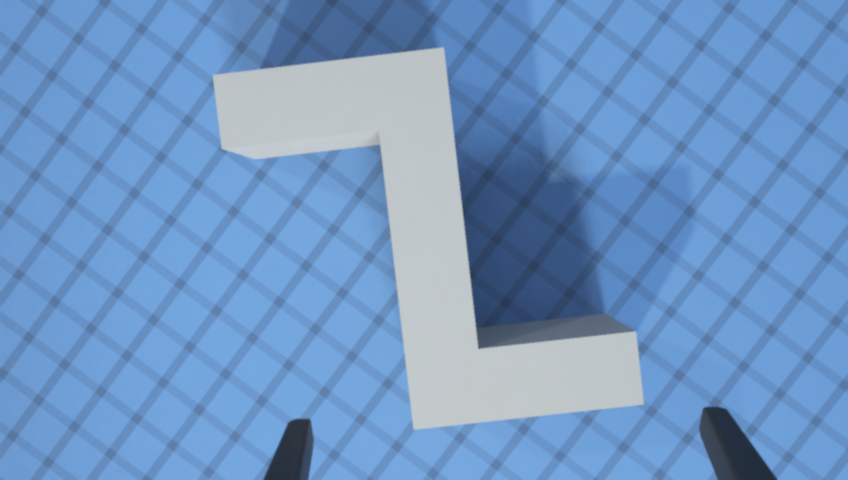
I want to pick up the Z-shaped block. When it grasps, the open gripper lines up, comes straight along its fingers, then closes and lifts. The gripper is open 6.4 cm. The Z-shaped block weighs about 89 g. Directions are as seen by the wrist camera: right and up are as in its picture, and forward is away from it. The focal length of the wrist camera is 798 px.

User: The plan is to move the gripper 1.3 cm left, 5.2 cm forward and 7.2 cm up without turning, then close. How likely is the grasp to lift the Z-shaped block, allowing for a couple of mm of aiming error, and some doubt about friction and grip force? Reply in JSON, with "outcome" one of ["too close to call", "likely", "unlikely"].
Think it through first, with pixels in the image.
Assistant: Open fingertips: [288, 65] and [566, 55]
Their height above the table: 3.8 cm
Way in: clear.
Between the pads: nothing. They close 0.2 cm short of it.
Answer: {"outcome": "unlikely"}

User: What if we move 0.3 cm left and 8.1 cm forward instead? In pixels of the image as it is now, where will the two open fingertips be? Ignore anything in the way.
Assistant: [344, 358] and [584, 350]

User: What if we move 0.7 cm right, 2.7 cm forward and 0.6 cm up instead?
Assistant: [366, 367] and [688, 357]

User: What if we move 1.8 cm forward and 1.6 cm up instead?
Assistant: [325, 322] and [667, 312]
